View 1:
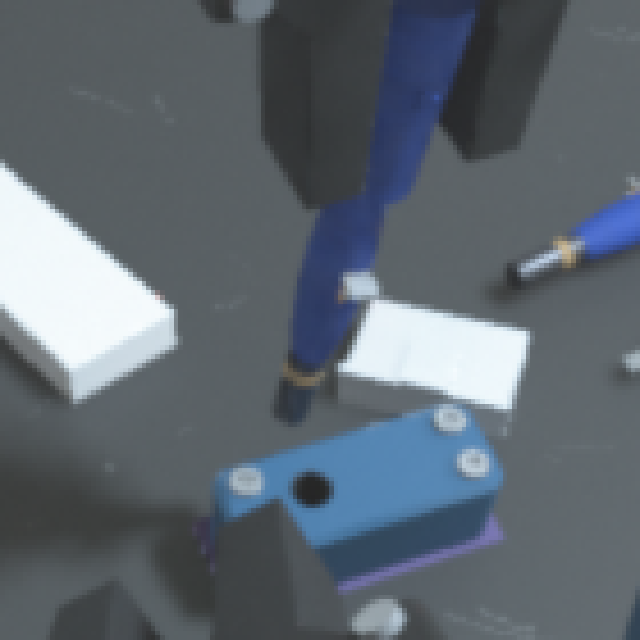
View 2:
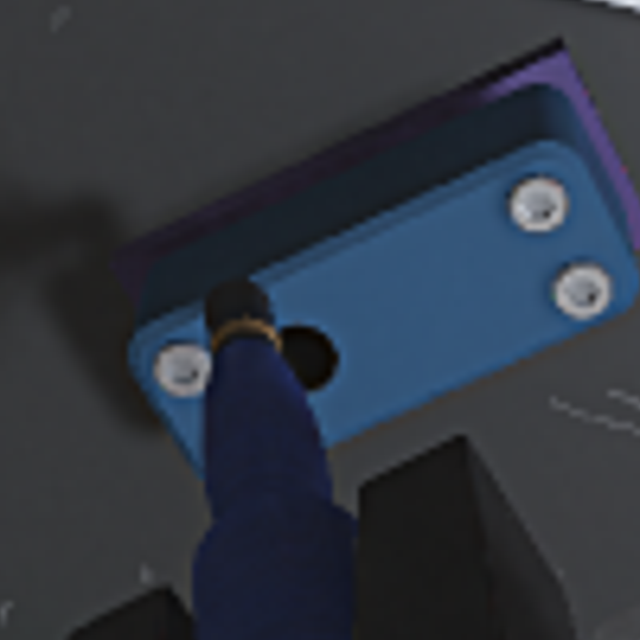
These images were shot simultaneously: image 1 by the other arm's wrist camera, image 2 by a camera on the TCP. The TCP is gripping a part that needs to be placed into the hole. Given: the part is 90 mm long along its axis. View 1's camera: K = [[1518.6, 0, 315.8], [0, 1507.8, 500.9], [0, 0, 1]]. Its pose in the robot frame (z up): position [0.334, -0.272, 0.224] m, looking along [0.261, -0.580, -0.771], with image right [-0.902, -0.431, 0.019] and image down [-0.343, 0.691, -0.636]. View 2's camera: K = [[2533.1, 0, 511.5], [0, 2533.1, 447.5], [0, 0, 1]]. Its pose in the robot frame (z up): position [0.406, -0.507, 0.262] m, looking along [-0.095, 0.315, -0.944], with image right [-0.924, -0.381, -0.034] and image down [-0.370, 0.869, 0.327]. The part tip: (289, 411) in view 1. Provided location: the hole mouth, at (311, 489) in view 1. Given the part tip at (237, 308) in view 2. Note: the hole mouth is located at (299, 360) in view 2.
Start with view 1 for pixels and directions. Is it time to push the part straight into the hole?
No. Swing the part's rear end 7° left and 3° towards the camera, pivoting on its tip. Shift the part 5 mm right and 10 mm towards the camera. Then slide it straight in.
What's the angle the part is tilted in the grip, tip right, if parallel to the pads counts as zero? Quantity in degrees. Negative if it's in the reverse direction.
-8
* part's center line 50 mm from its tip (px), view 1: (355, 207)
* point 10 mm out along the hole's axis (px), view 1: (315, 458)
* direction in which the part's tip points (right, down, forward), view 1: [-0.21, 0.55, 0.81]
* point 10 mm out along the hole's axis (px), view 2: (294, 403)
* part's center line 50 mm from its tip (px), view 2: (277, 532)
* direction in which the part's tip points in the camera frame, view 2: [-0.16, -0.40, 0.90]
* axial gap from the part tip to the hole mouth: 9 mm
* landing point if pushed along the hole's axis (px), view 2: (243, 270)
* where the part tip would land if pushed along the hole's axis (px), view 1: (286, 440)
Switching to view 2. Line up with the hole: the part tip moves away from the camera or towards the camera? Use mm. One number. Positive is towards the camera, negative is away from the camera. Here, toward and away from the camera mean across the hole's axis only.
-9
